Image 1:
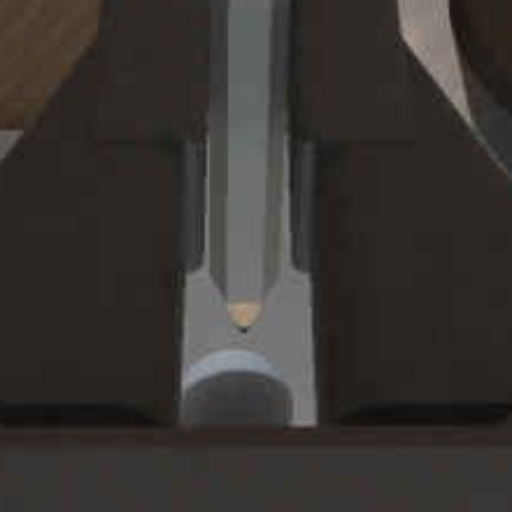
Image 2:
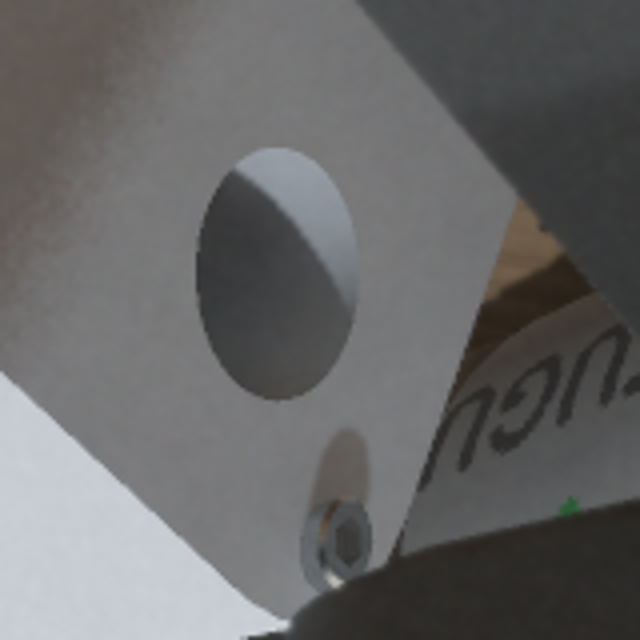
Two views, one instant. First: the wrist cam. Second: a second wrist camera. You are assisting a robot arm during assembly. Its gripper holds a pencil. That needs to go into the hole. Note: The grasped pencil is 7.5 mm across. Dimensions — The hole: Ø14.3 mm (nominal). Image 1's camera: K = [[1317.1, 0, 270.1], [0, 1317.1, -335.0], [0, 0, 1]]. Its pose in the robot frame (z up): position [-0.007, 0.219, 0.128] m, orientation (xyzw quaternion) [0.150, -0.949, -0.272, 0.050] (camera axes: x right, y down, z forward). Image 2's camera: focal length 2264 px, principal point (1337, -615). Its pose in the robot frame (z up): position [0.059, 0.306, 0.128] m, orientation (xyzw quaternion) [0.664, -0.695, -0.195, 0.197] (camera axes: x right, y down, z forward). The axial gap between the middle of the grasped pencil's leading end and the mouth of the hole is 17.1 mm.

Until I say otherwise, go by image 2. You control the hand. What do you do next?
It's lined up and straight, so push it straight in.
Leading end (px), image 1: (243, 330)
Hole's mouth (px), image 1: (233, 407)
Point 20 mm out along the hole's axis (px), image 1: (236, 309)
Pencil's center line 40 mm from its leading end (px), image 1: (247, 90)
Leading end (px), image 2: (541, 226)
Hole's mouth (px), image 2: (281, 271)
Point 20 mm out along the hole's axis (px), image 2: (582, 196)
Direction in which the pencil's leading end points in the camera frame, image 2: [-0.94, 0.29, 0.16]
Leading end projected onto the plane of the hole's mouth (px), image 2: (285, 290)
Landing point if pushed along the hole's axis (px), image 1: (241, 413)
